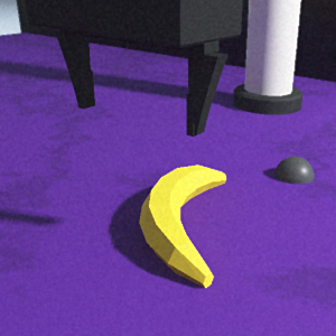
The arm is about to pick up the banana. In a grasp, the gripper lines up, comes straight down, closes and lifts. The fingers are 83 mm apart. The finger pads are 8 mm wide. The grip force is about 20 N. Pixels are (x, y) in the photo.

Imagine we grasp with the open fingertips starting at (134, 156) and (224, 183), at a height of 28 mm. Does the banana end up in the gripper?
No
